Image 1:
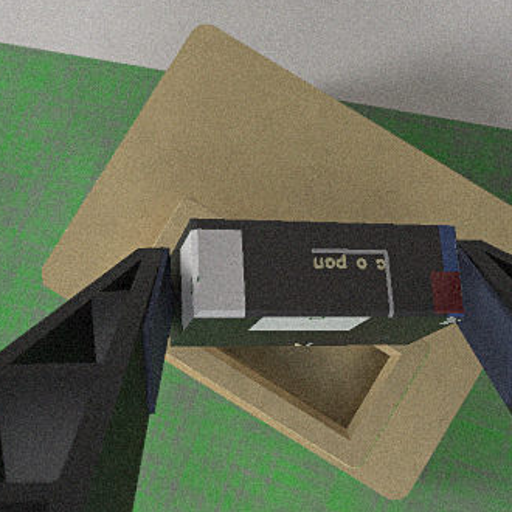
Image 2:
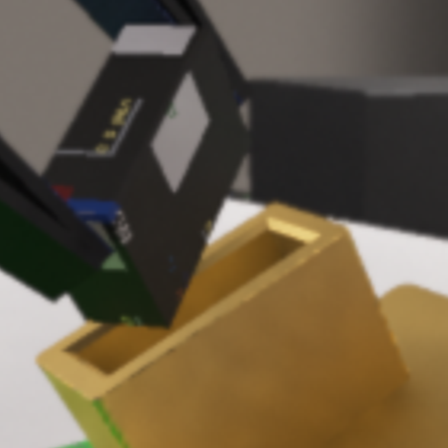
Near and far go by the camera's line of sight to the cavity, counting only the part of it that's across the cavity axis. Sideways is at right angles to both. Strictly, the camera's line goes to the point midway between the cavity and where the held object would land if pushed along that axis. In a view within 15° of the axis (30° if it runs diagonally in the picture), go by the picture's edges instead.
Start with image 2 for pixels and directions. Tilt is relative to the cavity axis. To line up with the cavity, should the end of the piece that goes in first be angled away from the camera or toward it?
toward

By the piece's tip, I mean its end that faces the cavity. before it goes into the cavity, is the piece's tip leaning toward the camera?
no

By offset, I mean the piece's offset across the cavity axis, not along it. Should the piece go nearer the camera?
No

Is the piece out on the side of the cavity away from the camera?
No

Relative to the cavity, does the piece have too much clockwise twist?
No.

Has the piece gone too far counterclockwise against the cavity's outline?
Yes

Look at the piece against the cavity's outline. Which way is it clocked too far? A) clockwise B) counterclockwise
B

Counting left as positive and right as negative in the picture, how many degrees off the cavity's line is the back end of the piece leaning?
-1.6°

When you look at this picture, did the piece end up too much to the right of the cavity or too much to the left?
right
